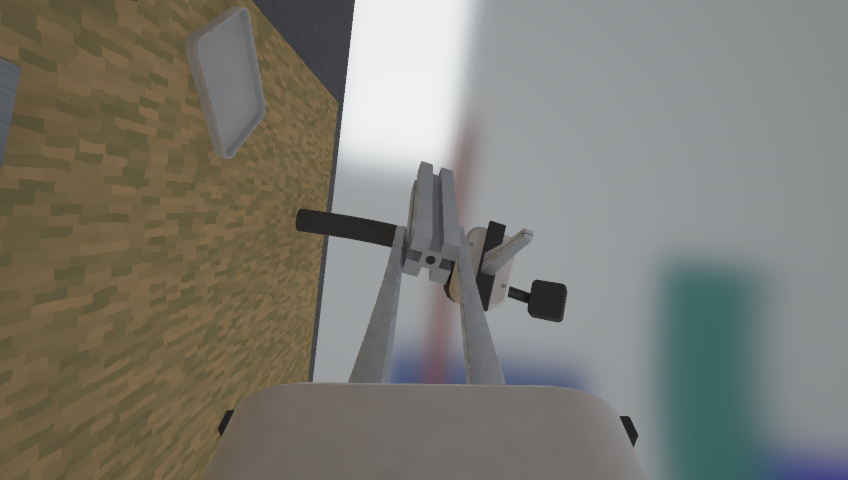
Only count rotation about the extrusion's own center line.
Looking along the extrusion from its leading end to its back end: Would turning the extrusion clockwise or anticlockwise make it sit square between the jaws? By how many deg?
18 deg clockwise
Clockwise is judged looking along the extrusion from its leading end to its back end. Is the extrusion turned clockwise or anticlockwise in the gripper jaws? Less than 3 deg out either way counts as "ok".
Anticlockwise
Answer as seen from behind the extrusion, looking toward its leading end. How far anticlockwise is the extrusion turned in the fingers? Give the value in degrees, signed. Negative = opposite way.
-18
